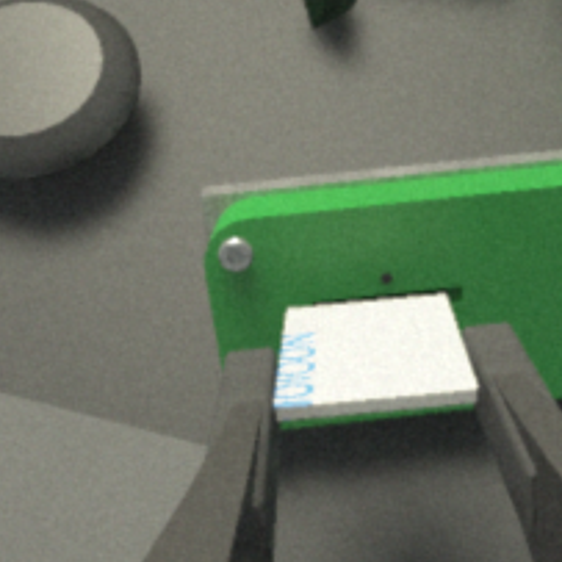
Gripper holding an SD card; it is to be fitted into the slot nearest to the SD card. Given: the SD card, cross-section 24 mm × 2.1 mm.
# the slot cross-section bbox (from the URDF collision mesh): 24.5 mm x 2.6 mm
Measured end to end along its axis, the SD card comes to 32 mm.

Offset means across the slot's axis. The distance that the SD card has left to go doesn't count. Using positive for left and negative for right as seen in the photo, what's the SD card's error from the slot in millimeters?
+3.5 mm
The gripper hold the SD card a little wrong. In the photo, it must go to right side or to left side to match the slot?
Right side
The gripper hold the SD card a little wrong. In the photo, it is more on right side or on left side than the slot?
Left side
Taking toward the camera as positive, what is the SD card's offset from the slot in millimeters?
3.2 mm
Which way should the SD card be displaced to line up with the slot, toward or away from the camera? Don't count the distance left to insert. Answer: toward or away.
away
